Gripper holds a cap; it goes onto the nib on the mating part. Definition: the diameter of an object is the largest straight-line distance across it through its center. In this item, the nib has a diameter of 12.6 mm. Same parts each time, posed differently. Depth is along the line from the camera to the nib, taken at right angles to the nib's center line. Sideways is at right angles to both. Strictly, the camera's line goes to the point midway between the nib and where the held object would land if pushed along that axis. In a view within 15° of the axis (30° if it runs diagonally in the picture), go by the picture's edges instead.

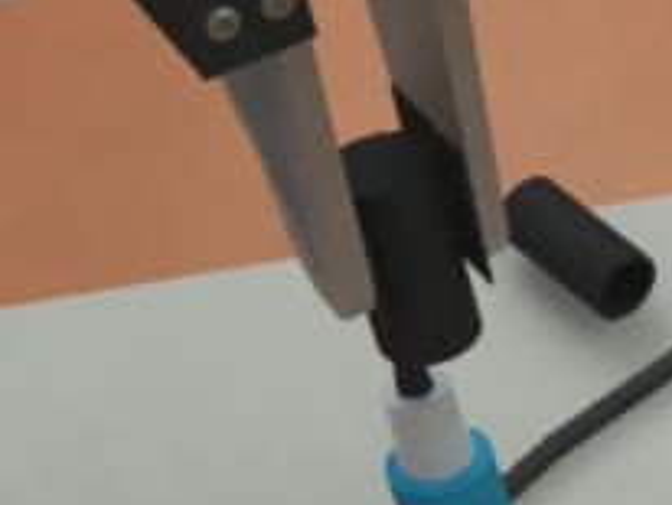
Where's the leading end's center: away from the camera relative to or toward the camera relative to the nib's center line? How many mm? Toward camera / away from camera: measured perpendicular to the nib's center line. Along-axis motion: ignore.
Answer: Toward, 2 mm
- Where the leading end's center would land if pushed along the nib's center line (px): (432, 340)
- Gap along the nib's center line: 1 mm

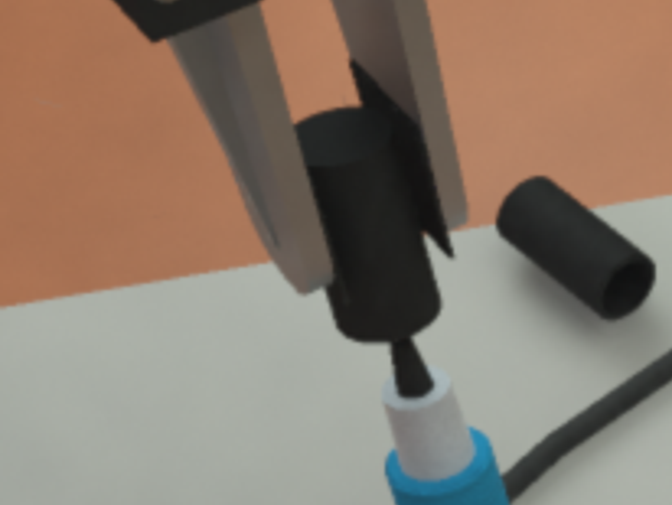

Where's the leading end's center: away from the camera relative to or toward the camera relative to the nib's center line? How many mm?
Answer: Away, 2 mm
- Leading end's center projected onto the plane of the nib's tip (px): (395, 334)
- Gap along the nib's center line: 4 mm

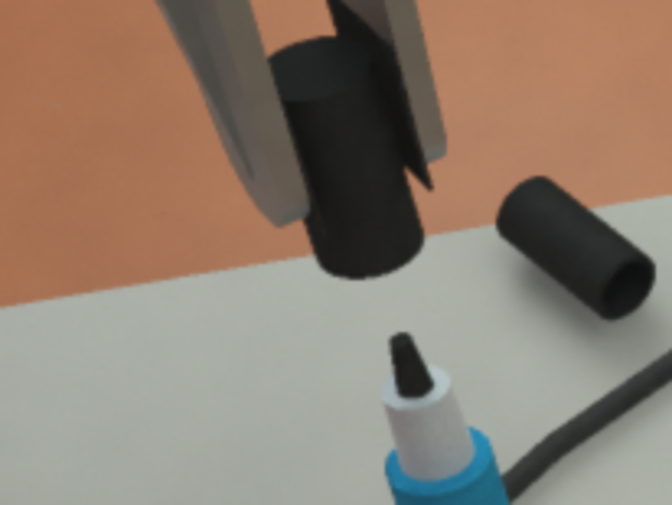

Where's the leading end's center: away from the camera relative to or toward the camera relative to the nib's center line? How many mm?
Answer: 0 mm
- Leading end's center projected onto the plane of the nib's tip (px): (400, 339)
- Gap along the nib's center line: 19 mm

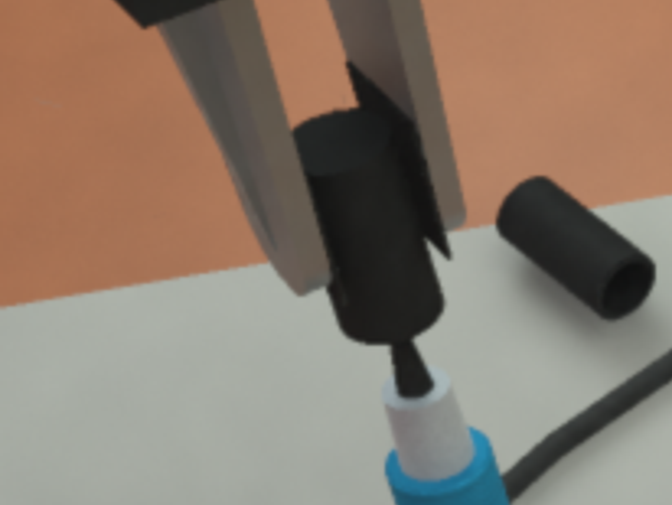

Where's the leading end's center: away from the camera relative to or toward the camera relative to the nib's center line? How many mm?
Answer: 0 mm
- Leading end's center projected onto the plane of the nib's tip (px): (400, 339)
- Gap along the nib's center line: 5 mm

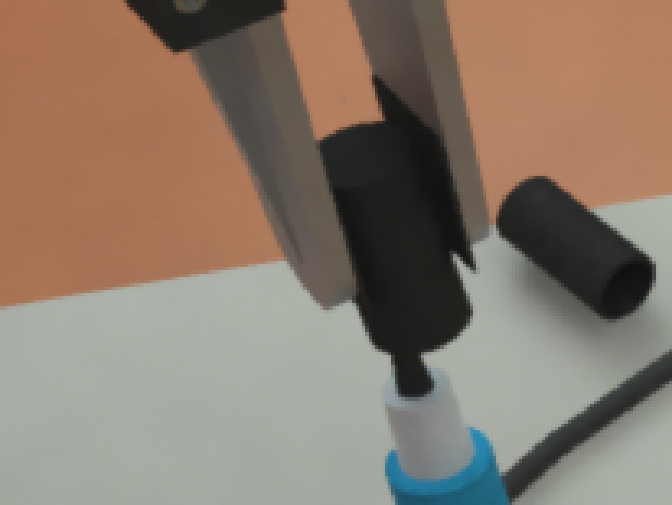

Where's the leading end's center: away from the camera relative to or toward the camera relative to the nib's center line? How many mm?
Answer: Away, 1 mm
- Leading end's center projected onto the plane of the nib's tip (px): (422, 329)
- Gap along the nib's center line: 1 mm

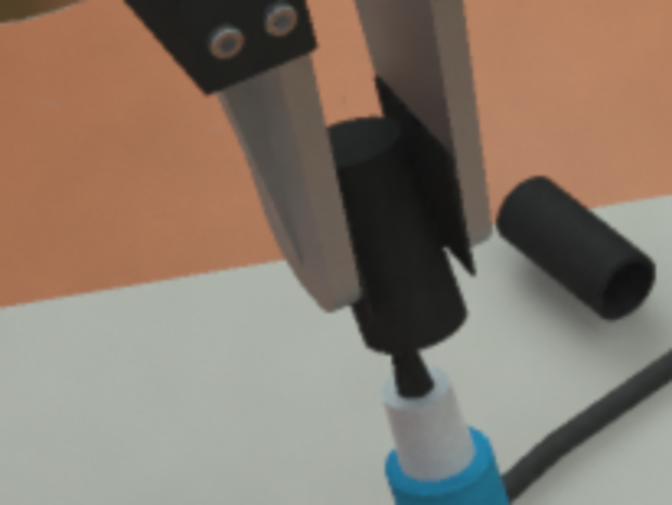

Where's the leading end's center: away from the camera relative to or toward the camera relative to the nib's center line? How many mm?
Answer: Toward, 2 mm
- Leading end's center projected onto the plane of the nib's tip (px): (420, 340)
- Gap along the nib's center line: 3 mm

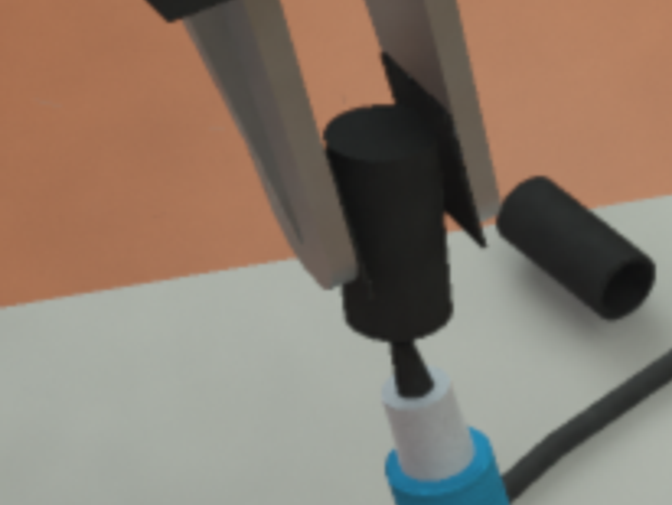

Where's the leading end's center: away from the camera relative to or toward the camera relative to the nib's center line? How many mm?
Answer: Away, 1 mm
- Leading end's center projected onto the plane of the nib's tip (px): (405, 333)
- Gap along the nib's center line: 4 mm

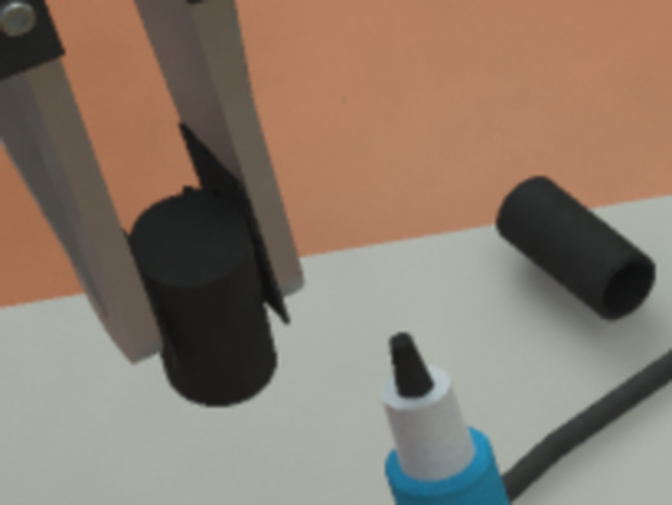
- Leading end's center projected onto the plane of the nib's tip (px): (230, 388)
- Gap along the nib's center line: 5 mm
